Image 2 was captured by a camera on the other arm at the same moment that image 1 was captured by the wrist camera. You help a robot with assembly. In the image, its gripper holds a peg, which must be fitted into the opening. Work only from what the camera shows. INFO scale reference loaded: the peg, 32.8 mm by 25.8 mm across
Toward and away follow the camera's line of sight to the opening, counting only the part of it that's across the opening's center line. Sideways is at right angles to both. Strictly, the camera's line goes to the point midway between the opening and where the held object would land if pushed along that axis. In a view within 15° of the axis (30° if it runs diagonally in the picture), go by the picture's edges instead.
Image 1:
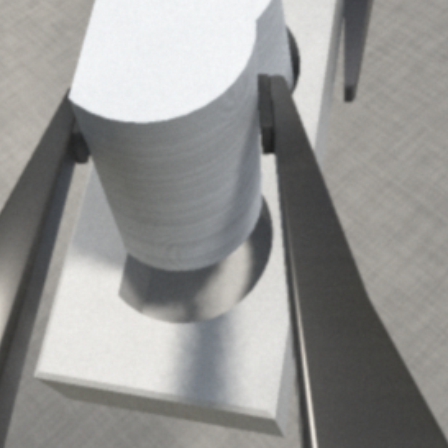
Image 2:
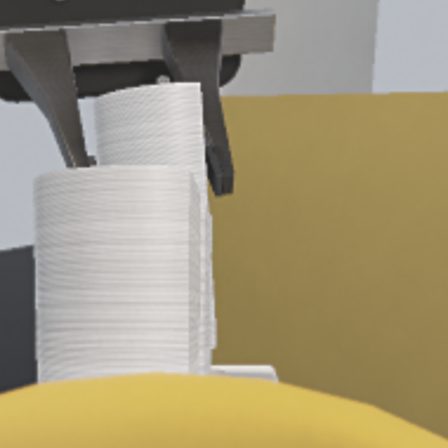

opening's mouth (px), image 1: (185, 235)
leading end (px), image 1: (182, 195)
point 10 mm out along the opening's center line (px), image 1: (177, 219)
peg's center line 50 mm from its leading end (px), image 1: (154, 60)
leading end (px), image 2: (179, 344)
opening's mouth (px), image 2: (179, 373)
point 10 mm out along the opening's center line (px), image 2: (179, 334)
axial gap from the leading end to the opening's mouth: 8 mm
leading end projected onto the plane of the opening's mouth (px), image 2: (179, 375)
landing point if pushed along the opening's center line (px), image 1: (189, 209)
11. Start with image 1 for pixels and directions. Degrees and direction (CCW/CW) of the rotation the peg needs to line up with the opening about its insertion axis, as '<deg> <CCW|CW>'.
2 CW
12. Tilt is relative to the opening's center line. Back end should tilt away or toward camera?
toward
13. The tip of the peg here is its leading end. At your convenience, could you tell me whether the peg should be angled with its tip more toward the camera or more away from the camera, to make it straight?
Away
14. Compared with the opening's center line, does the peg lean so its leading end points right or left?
left
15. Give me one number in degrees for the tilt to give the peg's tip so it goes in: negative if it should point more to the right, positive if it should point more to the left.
-6°
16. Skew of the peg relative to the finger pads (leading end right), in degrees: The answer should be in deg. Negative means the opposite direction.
0
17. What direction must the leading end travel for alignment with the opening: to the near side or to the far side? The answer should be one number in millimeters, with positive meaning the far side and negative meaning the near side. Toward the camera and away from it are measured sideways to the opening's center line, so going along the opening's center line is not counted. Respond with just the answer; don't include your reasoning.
-5
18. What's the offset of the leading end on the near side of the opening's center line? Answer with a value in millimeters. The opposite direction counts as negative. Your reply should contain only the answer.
-5
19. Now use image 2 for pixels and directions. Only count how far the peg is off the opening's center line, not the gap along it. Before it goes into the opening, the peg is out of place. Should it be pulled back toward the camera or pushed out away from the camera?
Pushed out
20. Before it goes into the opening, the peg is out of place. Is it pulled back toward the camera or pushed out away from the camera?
Pulled back
